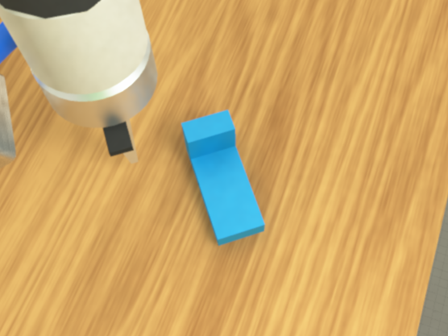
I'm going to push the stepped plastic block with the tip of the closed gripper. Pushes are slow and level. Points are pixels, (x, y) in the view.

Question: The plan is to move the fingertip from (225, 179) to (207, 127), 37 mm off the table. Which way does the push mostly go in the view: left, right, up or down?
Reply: up

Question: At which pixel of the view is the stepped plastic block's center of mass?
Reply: (219, 171)

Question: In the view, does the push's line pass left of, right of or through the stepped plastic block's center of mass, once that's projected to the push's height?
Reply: Through it

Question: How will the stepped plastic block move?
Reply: It slides along with almost no turn.
